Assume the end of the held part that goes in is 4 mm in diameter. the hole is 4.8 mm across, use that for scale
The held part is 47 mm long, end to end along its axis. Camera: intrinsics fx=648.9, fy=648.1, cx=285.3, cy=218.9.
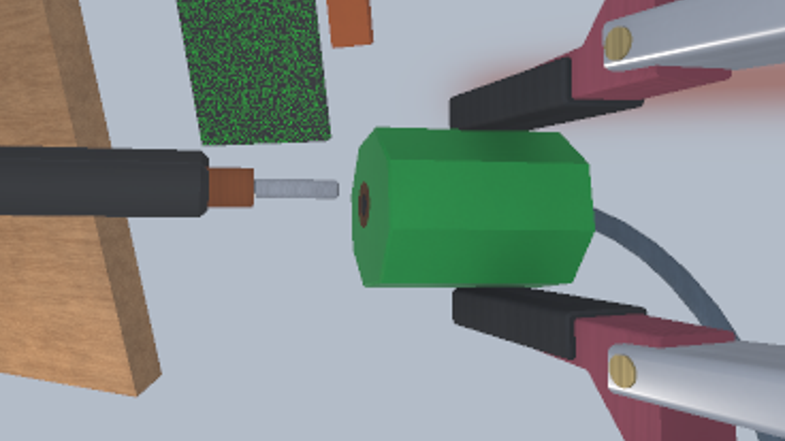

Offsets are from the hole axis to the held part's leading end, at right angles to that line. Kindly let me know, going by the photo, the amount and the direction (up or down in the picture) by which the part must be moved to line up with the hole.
Down, 3.2 mm

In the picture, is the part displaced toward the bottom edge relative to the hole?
No

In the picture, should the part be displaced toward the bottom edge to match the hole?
Yes
